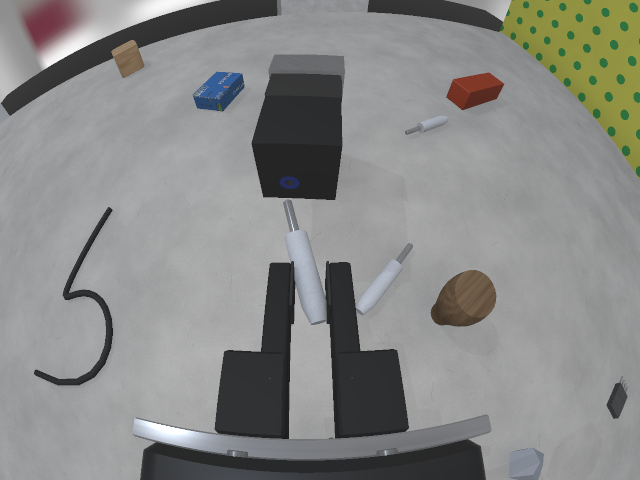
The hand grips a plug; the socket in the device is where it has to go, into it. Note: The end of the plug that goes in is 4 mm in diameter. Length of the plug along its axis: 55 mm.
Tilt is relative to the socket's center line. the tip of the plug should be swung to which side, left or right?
right
